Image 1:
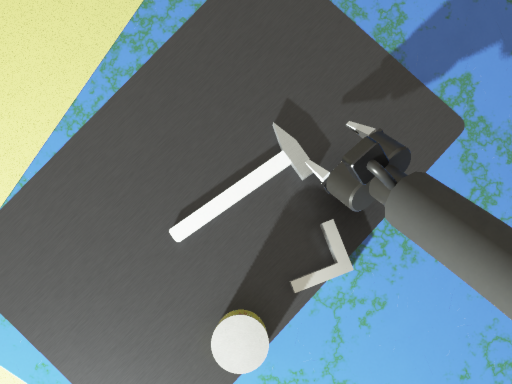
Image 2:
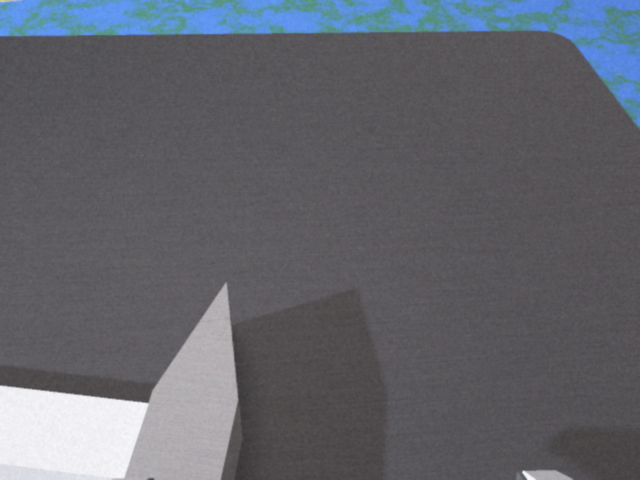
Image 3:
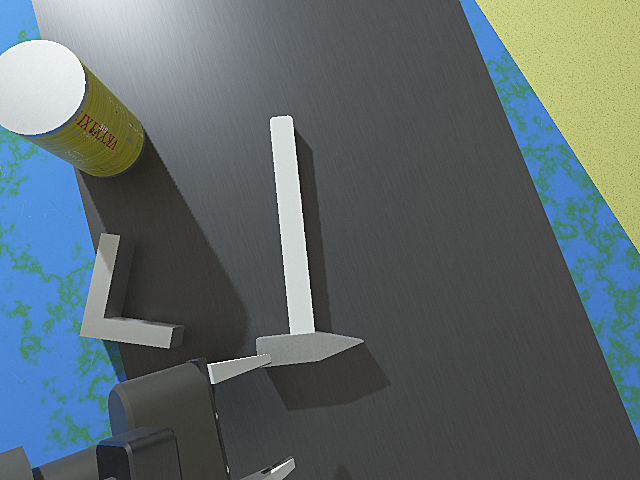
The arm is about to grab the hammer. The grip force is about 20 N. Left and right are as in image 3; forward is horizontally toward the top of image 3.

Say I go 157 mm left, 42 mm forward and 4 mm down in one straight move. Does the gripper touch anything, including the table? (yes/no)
no
